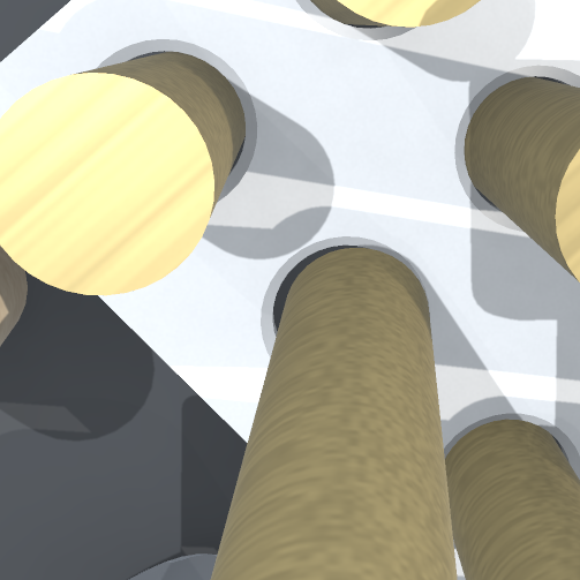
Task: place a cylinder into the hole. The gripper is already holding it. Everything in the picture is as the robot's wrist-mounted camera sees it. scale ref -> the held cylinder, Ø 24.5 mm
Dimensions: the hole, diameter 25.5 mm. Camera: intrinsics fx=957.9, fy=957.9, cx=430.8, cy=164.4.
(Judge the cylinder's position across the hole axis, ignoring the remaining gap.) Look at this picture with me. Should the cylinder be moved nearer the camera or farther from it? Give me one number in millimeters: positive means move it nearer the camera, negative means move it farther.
-2 mm

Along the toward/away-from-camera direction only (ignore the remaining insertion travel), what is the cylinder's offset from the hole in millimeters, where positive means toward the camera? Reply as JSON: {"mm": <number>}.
{"mm": 2}

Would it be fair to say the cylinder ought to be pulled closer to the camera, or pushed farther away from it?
pushed

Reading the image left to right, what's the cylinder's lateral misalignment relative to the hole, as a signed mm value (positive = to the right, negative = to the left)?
+2 mm

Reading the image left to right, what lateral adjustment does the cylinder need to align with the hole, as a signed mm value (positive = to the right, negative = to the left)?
-2 mm

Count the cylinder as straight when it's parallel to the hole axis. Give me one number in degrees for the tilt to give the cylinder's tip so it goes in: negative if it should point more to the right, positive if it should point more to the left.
+6.4°

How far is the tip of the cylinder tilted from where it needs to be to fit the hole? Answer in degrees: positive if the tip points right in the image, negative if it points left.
+6.4°

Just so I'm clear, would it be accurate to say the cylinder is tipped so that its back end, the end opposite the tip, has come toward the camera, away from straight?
No

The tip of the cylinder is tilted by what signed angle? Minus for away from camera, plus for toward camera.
+4.7°
